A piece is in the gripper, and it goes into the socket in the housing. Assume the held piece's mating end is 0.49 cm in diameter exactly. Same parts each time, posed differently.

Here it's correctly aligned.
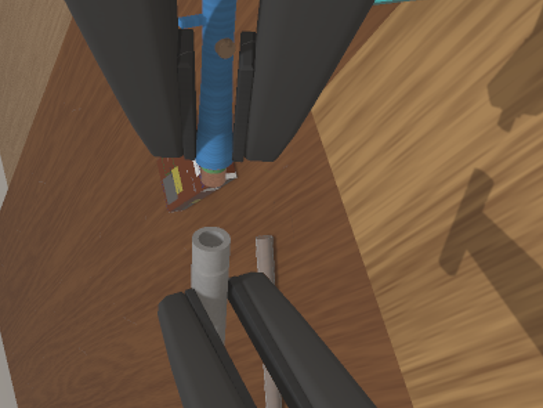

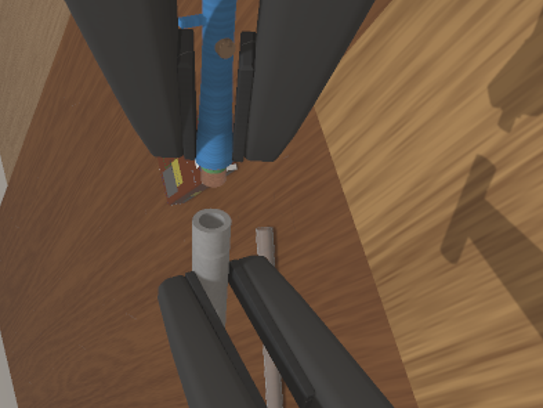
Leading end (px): (213, 180)
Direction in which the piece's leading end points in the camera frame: [-0.03, 0.71, 0.70]
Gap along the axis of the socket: 11.4 mm

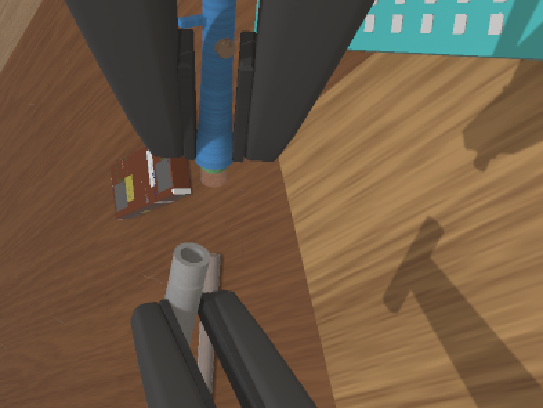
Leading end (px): (213, 180)
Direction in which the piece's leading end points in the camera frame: [-0.03, 0.71, 0.70]
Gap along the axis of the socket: 23.0 mm

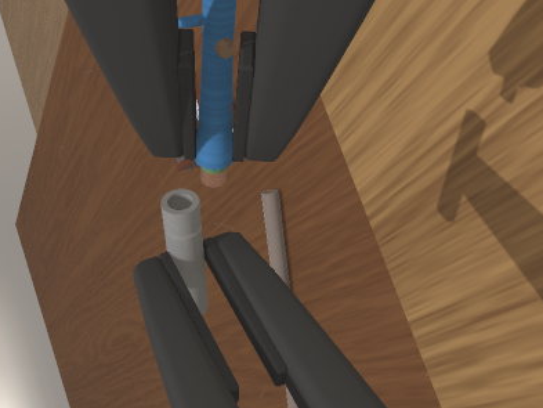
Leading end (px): (213, 180)
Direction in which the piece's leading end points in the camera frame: [-0.03, 0.71, 0.70]
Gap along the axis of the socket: 8.6 mm

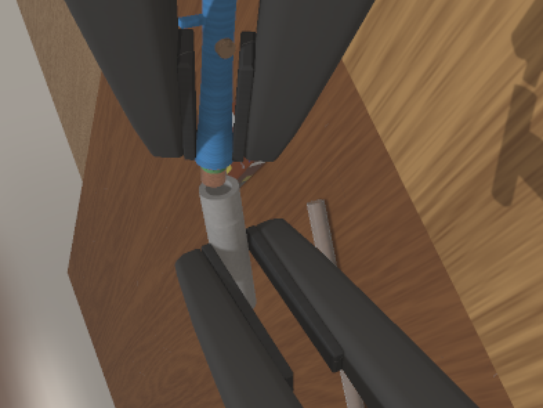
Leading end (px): (213, 180)
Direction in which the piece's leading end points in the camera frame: [-0.03, 0.71, 0.70]
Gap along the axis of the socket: 2.7 mm

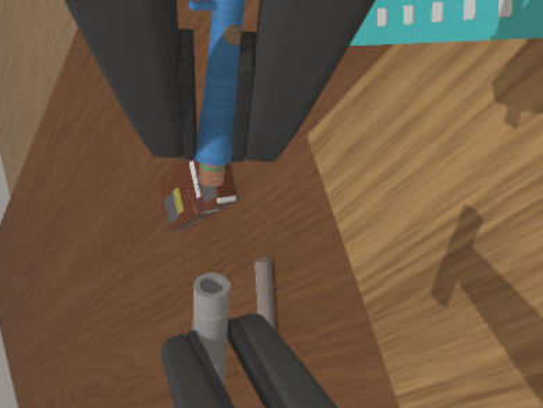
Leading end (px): (210, 181)
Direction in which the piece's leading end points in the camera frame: [-0.10, 0.83, 0.56]
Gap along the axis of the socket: 28.9 mm

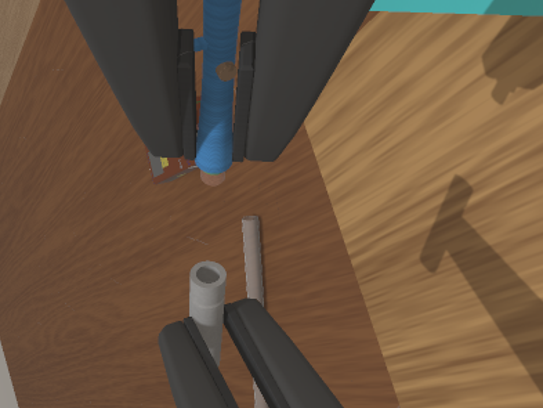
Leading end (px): (212, 176)
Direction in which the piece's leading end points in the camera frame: [-0.04, 0.55, 0.84]
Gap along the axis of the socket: 27.0 mm

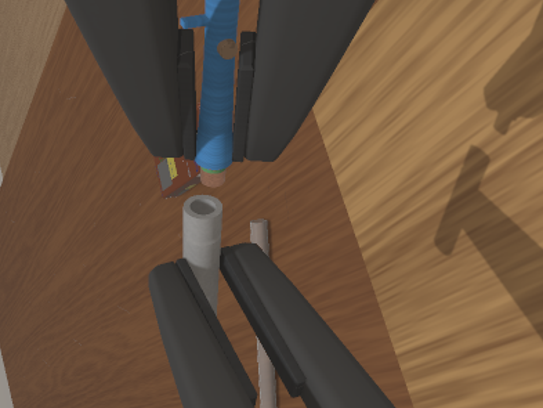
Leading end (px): (212, 180)
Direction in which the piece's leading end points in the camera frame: [-0.05, 0.71, 0.70]
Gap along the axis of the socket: 8.7 mm
